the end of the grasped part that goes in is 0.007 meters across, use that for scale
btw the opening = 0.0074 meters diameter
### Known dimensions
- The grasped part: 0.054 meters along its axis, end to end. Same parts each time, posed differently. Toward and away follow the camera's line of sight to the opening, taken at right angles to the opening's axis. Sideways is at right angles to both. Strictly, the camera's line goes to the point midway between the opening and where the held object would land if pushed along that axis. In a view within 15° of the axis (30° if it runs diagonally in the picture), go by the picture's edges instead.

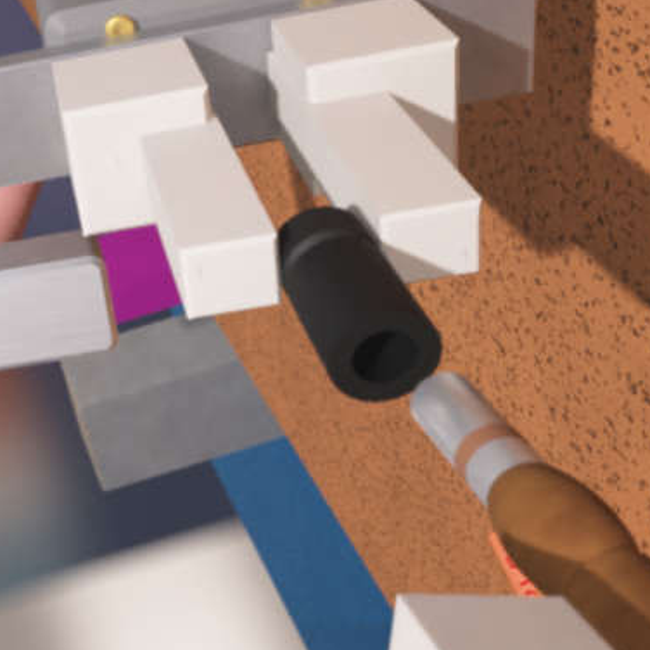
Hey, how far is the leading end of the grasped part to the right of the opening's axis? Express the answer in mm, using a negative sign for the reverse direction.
2.8
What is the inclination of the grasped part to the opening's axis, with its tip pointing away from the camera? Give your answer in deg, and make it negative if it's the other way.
4
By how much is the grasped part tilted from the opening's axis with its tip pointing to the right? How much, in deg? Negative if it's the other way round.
-6
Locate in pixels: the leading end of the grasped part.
(441, 399)
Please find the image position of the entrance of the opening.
(384, 357)
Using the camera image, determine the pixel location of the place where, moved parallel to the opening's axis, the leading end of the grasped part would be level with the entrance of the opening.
(407, 346)

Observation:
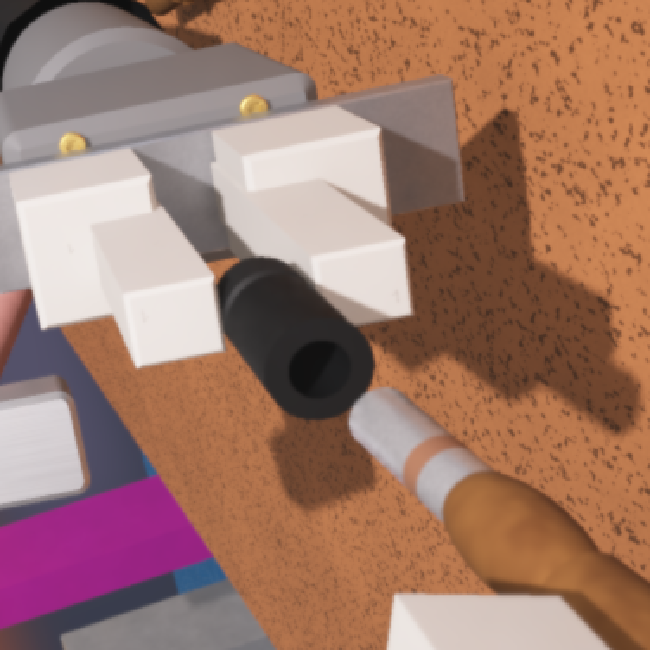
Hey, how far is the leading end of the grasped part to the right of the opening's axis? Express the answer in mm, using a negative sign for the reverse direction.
1.6
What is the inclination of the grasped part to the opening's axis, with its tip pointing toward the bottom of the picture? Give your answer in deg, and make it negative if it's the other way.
-5
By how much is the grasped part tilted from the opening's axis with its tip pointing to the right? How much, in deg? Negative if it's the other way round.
-10
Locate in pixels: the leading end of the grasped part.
(378, 415)
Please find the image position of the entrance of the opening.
(319, 369)
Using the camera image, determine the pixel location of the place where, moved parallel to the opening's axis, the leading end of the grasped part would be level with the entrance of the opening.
(333, 367)

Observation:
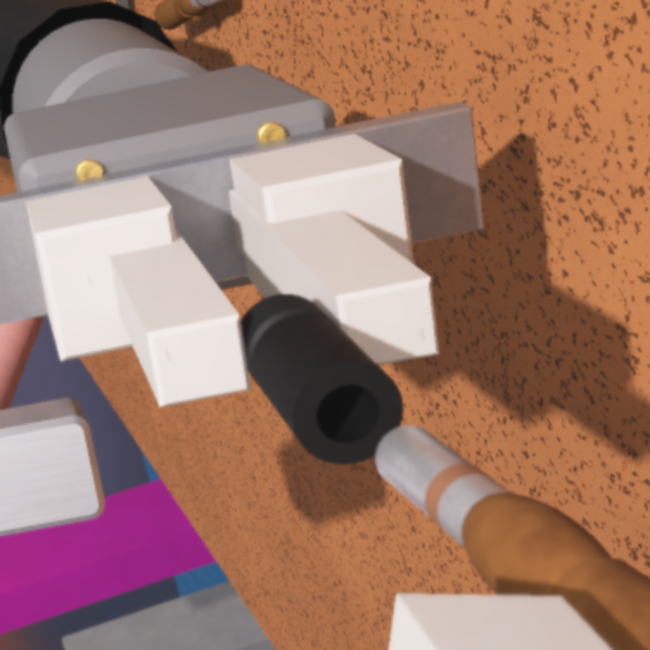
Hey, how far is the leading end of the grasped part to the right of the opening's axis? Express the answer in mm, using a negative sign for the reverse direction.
1.8
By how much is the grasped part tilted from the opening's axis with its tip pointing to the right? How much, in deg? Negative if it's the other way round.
-6
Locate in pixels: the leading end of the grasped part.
(404, 454)
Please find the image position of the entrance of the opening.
(347, 414)
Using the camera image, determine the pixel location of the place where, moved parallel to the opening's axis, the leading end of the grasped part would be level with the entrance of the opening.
(366, 411)

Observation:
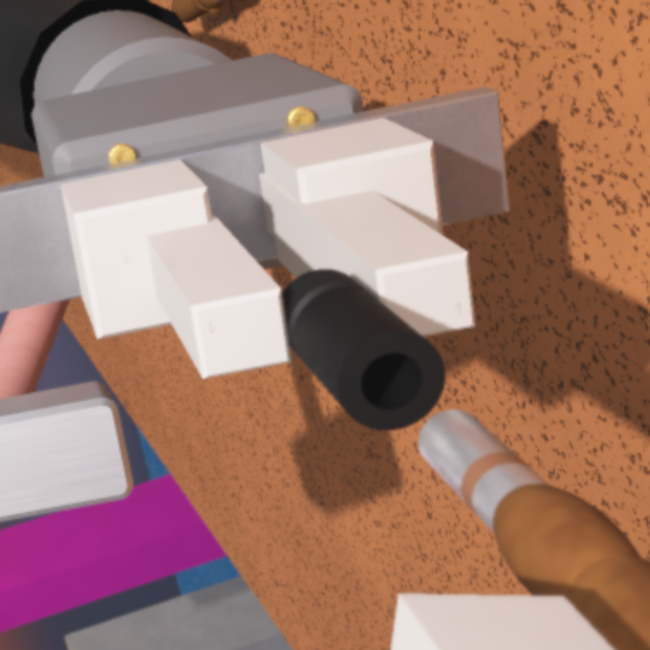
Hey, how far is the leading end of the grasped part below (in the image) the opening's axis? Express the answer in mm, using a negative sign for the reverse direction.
0.0
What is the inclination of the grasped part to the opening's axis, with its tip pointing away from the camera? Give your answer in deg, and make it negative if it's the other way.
0
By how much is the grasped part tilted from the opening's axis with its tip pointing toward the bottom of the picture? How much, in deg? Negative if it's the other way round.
0
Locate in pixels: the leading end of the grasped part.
(449, 438)
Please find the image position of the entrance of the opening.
(391, 381)
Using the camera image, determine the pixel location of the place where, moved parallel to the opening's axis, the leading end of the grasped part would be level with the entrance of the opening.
(391, 381)

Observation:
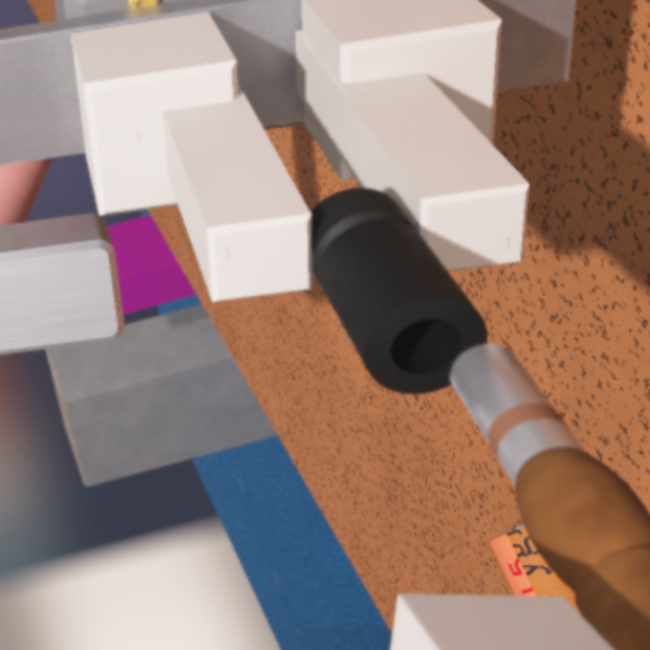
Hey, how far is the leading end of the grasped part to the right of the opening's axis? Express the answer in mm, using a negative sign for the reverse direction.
3.6
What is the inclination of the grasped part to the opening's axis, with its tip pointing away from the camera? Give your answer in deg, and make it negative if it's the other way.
2
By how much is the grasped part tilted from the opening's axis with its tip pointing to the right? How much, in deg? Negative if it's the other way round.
1
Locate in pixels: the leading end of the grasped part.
(483, 369)
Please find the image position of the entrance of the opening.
(425, 346)
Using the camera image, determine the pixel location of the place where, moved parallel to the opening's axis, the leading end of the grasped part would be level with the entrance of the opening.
(468, 348)

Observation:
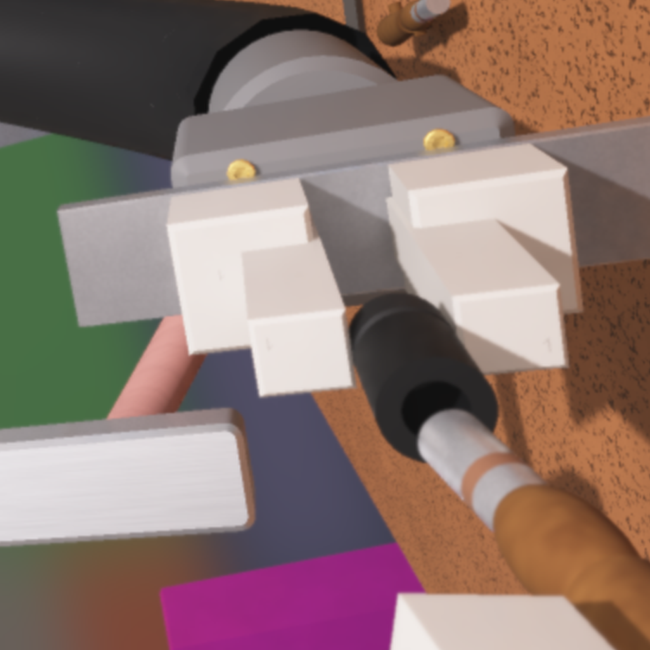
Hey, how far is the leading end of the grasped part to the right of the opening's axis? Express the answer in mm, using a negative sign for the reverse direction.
-0.1
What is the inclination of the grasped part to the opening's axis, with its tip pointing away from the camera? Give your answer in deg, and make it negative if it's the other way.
-8
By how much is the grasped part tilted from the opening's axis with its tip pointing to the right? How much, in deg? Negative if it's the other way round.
-11
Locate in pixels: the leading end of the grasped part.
(449, 438)
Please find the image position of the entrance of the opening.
(436, 411)
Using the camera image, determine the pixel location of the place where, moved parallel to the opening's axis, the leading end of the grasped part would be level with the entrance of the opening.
(436, 412)

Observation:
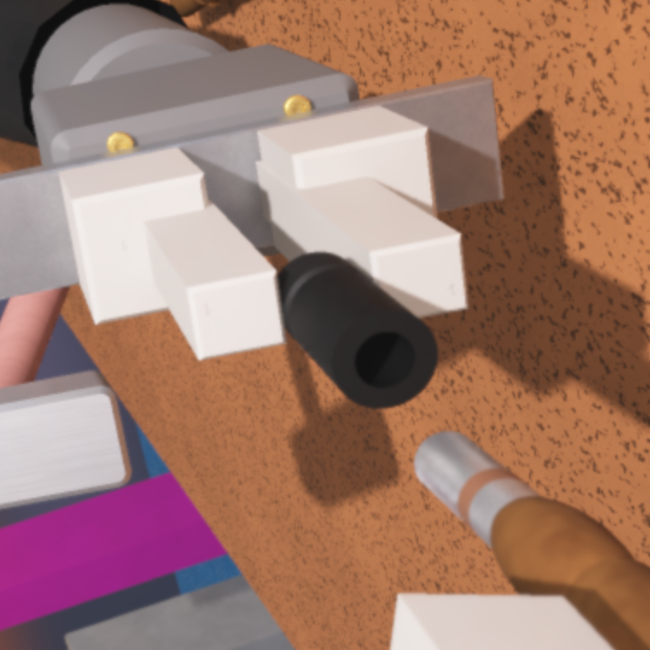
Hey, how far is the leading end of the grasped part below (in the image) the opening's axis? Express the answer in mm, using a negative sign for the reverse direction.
3.3
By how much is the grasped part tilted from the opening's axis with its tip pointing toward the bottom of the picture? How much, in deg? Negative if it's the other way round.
3
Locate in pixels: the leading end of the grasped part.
(444, 460)
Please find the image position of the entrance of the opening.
(384, 360)
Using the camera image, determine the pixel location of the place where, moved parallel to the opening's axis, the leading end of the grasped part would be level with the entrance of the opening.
(380, 393)

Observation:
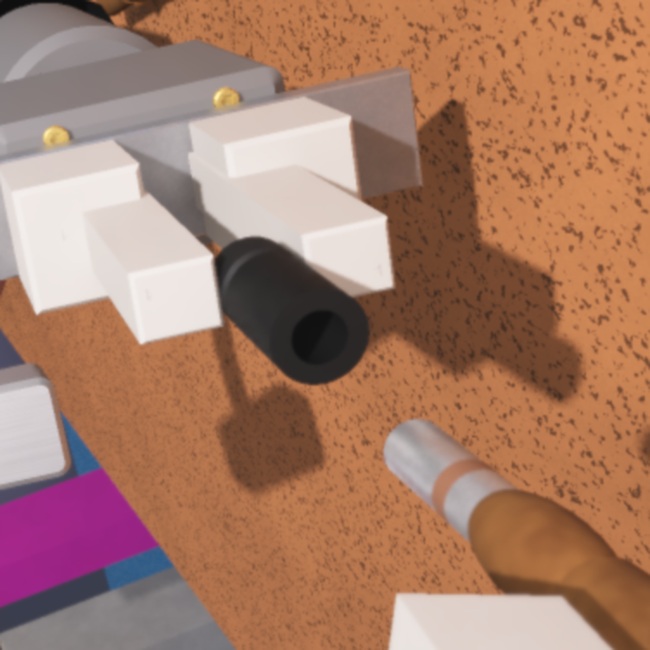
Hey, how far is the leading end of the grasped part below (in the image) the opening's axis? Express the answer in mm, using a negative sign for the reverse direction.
2.4
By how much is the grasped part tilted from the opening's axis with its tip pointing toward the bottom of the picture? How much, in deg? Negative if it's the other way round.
2
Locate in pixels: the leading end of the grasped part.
(413, 447)
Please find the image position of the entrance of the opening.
(319, 337)
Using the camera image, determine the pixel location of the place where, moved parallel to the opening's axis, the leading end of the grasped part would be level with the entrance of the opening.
(324, 366)
